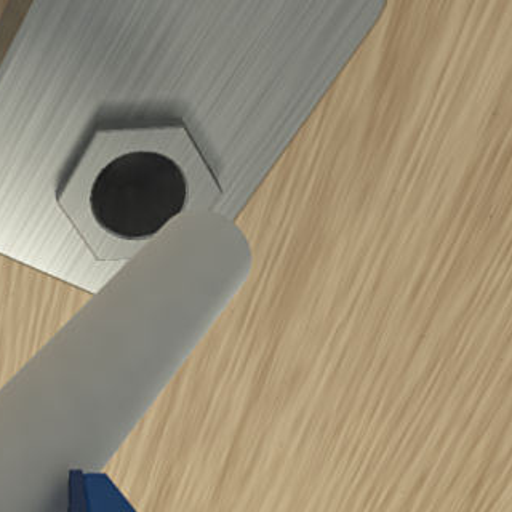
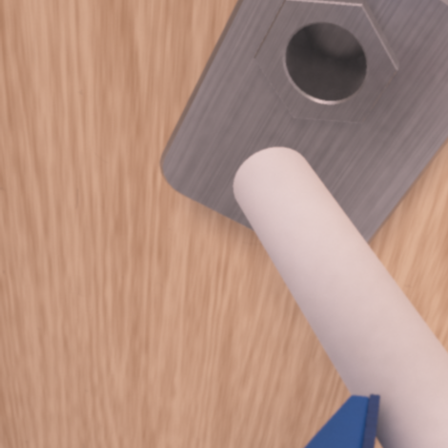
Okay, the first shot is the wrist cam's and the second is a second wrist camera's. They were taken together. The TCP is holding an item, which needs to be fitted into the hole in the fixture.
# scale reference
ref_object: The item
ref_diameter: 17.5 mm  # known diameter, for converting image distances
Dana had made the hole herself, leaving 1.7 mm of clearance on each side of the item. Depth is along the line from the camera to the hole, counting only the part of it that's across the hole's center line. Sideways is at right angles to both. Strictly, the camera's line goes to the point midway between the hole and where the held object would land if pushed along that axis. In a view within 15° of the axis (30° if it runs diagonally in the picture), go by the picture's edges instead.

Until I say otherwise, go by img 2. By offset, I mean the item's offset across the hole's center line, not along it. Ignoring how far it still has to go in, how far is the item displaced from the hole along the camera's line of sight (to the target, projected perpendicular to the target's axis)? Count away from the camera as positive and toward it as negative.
+10.6 mm
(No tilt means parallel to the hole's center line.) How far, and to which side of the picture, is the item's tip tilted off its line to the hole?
30° to the left
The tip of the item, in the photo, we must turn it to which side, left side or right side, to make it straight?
right
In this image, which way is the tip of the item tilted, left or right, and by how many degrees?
Left, 30 degrees
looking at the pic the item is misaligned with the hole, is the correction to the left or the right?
to the right
